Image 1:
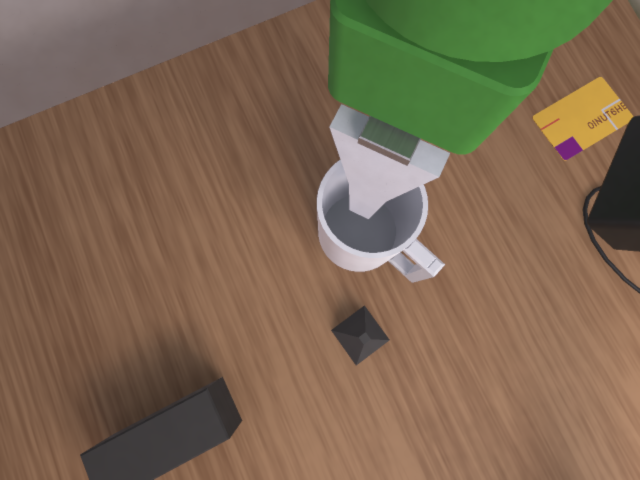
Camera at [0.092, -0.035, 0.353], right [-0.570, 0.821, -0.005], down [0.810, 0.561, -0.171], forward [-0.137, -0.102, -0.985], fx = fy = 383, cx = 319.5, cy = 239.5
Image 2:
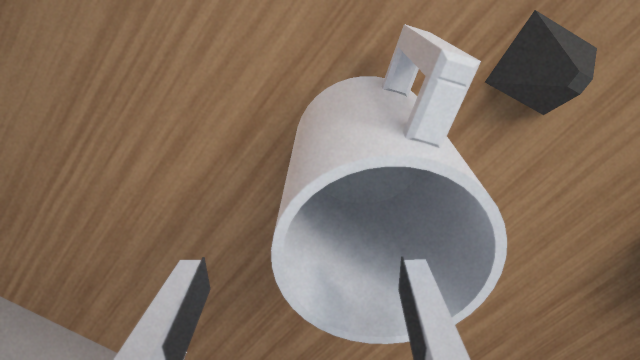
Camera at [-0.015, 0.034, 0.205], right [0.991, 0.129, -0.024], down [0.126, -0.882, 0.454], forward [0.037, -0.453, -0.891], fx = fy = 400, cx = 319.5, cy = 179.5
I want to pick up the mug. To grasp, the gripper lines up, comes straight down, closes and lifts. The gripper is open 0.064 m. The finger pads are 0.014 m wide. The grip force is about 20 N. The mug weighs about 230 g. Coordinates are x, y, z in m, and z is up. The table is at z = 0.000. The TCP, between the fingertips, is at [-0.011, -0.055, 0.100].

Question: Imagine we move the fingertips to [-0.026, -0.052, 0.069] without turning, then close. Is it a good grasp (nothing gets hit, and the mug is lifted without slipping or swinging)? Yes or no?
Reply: Yes
